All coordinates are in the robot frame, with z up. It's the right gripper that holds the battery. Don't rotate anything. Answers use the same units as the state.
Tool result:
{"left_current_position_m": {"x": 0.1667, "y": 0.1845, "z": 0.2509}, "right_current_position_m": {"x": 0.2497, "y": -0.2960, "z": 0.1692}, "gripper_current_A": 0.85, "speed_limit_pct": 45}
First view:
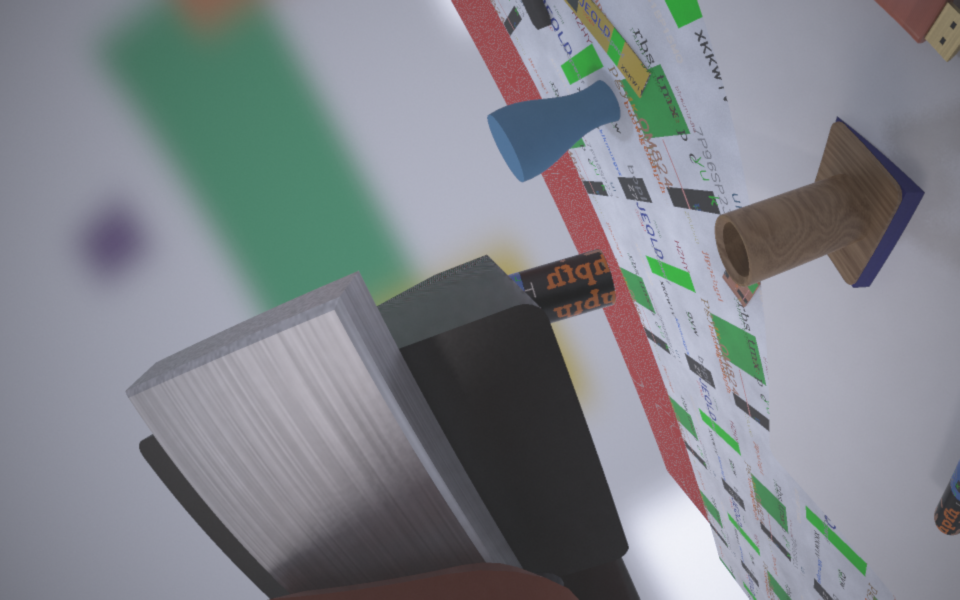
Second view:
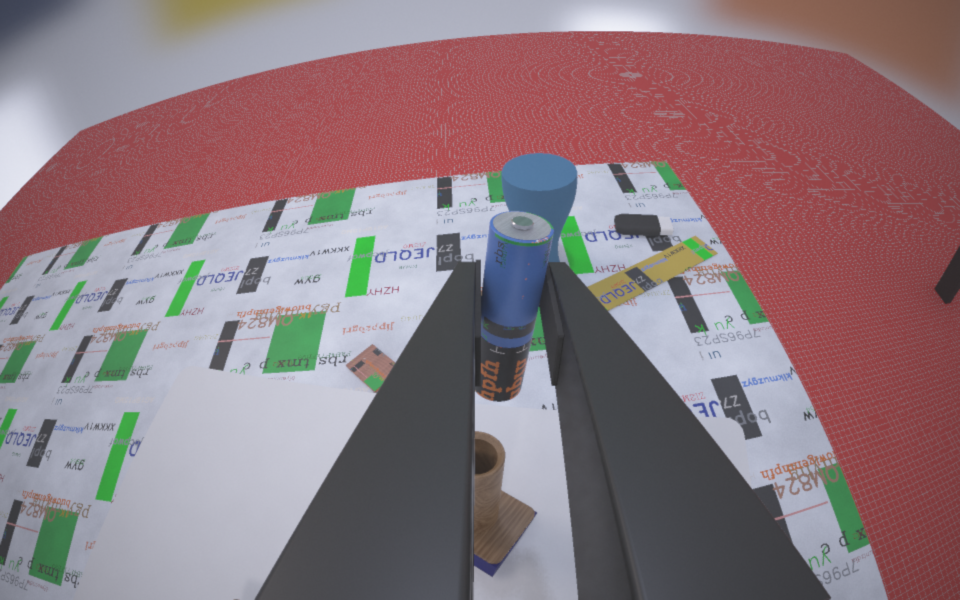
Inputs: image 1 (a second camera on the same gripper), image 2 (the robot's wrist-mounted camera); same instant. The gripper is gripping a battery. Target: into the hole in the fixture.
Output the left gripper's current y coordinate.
0.1845
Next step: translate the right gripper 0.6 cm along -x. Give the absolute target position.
{"x": 0.2437, "y": -0.2960, "z": 0.1692}
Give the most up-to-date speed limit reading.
45%
